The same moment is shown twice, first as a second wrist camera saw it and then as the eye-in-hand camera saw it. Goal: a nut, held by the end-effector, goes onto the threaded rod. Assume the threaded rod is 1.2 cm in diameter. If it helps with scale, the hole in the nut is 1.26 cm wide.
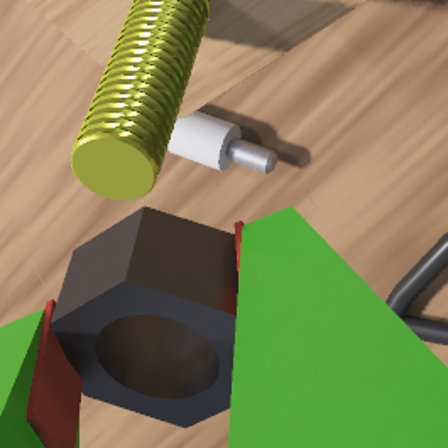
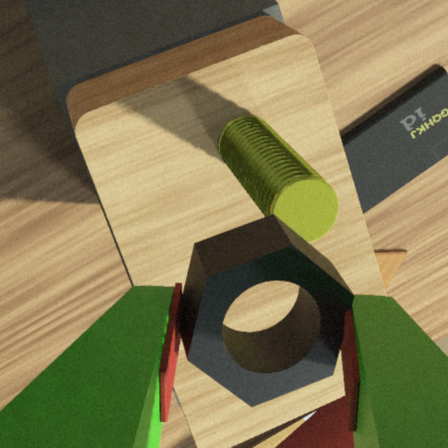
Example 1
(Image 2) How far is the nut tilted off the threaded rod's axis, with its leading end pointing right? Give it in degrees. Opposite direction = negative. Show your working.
Leading end at [254, 289]
10 mm back along its center line: [271, 326]
If it were straight, that would be at [275, 326]
The difference has a component of 4.3 px left
At about 7.79 px/mm, that's 4.3 / 7.79 = 0.6 mm
Its back end leans asin(0.6 / 10) = 3° that way, so its leading end points right
Answer: +3
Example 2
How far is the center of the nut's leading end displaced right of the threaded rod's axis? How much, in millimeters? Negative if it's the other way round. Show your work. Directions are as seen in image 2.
Leading end at [254, 289], threaded rod at [305, 211]
Gap along the axis ≈ 22.1 mm
Pushed straight on, it lands at [216, 225]
Its miss has a component of 90.1 px left
Scale that way ≈ 6.03 px/mm
Offset = 90.1 / 6.03 = 14.9 mm
Answer: -14.9
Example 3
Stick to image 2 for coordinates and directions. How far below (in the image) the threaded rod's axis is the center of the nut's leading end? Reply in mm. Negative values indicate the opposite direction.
+0.9
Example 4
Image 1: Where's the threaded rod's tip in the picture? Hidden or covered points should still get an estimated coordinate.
[112, 170]
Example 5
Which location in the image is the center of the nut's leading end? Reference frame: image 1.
[173, 279]
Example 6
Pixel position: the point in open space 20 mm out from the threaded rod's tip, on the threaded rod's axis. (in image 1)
[68, 291]
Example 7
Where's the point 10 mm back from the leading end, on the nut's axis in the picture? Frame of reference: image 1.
[157, 356]
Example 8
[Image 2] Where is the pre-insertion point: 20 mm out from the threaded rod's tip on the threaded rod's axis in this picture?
[352, 264]
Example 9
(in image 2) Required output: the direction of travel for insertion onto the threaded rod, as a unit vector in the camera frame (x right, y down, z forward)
[-0.25, -0.22, 0.94]
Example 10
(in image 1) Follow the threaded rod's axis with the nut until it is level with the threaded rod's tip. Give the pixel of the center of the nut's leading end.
[211, 139]
